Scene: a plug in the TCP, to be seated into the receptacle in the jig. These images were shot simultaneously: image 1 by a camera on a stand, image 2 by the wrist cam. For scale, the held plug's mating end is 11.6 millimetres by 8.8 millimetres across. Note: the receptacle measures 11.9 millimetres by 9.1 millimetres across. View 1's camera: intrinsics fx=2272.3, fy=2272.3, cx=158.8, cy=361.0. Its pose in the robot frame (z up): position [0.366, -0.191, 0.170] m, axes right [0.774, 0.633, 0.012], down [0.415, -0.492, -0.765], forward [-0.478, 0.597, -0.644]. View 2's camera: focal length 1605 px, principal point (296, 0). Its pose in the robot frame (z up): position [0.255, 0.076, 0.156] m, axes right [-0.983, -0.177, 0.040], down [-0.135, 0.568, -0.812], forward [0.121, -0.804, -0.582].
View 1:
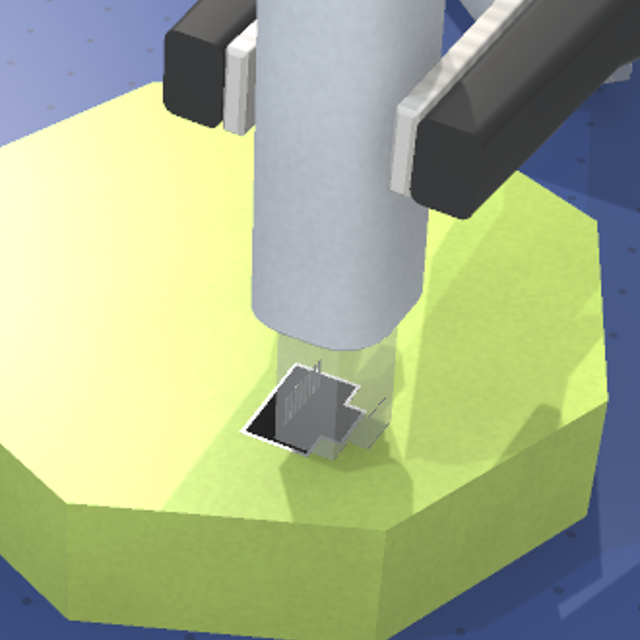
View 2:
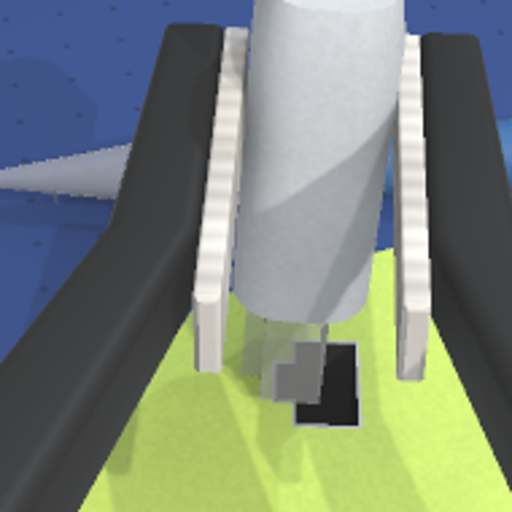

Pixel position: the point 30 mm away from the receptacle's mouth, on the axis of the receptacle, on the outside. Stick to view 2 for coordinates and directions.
(341, 184)

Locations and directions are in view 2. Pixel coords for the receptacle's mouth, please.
(326, 383)

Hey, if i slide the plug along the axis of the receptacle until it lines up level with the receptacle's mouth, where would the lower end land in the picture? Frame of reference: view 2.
(290, 371)

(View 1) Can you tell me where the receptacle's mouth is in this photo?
(301, 408)

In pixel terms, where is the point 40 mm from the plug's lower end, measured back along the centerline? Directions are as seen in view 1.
(347, 77)

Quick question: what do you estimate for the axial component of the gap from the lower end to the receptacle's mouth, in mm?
2 mm

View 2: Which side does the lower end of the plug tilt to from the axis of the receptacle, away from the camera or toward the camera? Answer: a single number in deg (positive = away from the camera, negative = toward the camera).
1

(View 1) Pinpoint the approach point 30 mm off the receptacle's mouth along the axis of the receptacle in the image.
(318, 169)

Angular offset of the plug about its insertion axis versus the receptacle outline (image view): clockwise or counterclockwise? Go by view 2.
clockwise

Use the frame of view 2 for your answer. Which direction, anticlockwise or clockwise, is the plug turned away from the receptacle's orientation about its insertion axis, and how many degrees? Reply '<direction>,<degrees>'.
clockwise,2

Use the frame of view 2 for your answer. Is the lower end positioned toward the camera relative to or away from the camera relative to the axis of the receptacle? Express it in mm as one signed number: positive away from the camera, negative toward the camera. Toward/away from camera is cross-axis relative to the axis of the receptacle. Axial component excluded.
1

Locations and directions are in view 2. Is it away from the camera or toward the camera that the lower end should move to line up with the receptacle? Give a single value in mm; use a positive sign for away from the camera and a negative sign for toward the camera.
-1

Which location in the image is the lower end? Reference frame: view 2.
(290, 362)

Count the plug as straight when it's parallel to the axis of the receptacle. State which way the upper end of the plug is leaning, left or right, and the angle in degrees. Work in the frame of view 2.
Right, 2 degrees

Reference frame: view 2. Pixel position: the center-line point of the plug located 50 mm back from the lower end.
(330, 9)

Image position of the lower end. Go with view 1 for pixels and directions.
(331, 419)

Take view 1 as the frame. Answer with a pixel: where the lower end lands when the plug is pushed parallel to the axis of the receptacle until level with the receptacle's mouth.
(330, 430)

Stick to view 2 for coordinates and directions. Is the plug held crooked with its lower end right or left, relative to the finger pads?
left

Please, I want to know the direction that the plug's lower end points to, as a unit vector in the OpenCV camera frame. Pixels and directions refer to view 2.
[-0.08, 0.80, 0.60]

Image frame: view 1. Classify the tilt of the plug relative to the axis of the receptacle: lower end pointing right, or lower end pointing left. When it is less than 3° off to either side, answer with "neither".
neither
